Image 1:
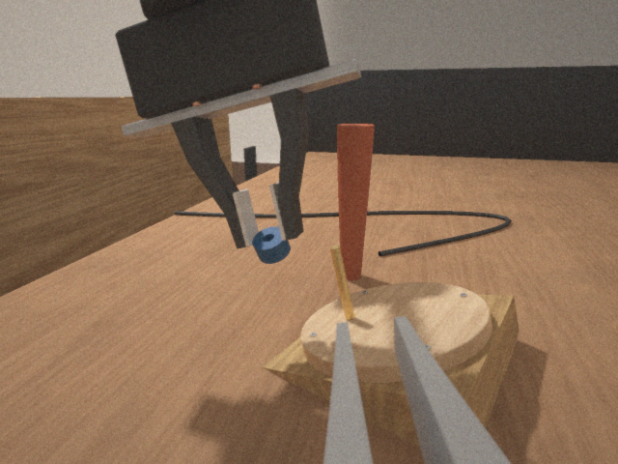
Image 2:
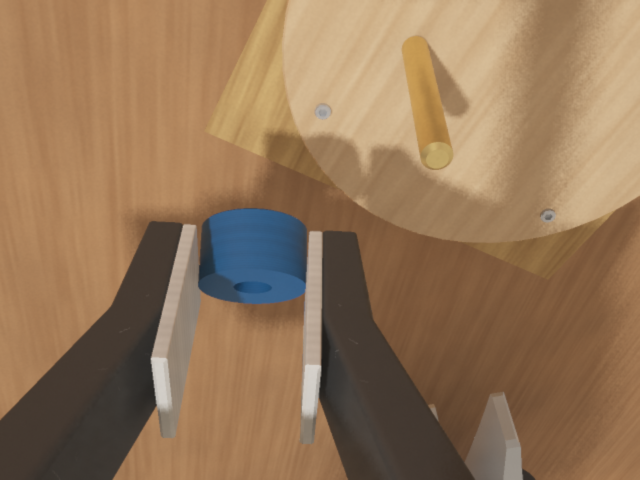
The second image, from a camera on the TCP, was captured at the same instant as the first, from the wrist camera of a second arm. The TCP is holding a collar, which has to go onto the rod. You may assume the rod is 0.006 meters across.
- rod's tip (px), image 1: [334, 246]
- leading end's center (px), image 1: [274, 252]
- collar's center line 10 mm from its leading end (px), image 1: [269, 239]
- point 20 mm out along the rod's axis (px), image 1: [327, 213]
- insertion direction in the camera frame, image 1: [0.22, 0.96, 0.16]
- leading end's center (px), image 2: [254, 229]
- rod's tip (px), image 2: [437, 159]
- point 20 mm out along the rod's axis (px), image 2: [451, 228]
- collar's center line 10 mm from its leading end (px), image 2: [252, 280]
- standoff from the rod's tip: 0.56 cm
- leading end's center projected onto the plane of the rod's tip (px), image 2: [256, 211]
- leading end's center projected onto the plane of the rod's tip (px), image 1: [276, 261]
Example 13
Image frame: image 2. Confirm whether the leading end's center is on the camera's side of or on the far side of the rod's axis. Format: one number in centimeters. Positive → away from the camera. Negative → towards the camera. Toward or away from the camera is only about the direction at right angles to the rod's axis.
1.04
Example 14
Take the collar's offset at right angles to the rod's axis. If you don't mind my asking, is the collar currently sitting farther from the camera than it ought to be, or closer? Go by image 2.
farther
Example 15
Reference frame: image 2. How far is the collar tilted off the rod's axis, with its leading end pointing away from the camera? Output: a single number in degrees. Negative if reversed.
-28
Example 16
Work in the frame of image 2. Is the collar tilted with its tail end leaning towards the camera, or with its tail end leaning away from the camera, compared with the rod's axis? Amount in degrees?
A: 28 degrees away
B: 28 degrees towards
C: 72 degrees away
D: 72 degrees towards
A
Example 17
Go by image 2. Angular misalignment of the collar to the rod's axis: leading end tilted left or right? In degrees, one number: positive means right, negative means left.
1
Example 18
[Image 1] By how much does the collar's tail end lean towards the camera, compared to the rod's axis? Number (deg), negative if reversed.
28
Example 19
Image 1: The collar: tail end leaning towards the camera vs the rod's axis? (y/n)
yes
